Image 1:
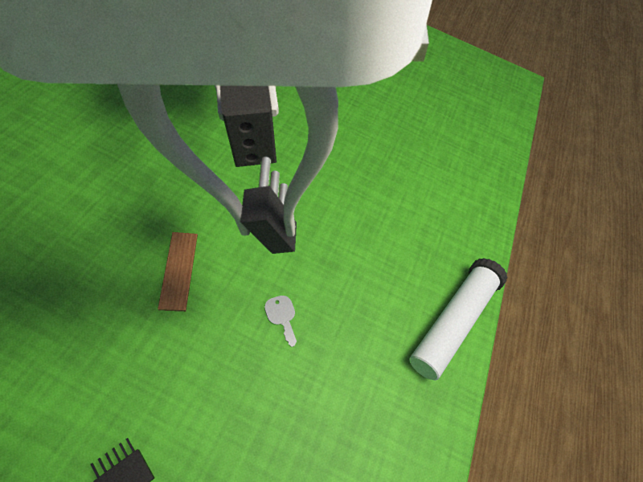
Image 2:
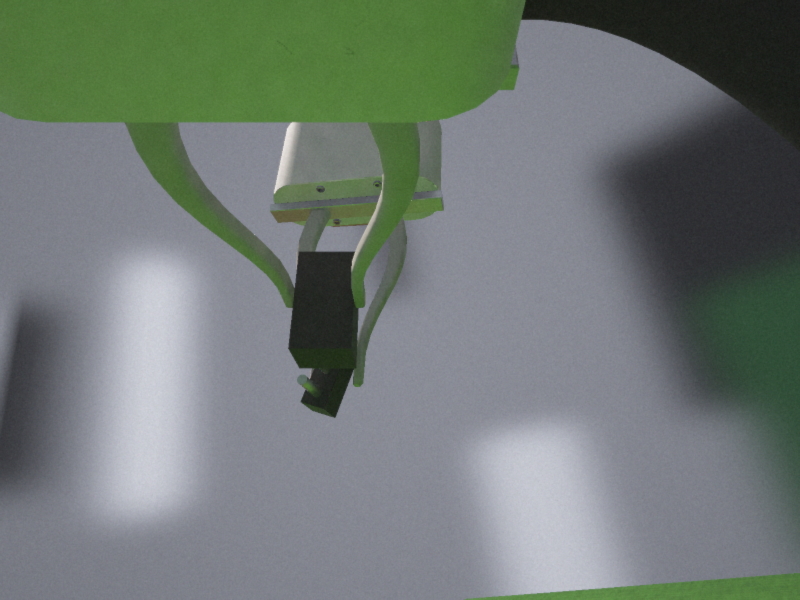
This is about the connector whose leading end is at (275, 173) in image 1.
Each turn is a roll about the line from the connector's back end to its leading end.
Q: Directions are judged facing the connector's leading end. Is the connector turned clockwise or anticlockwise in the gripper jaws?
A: clockwise

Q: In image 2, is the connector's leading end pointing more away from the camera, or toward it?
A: toward

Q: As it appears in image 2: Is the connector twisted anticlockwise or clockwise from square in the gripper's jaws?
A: clockwise

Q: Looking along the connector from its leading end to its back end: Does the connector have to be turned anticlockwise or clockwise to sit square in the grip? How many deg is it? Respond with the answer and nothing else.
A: 16° anticlockwise

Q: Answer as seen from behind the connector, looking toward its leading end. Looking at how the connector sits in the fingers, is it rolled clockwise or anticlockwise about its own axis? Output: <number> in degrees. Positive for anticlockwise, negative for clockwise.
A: 16
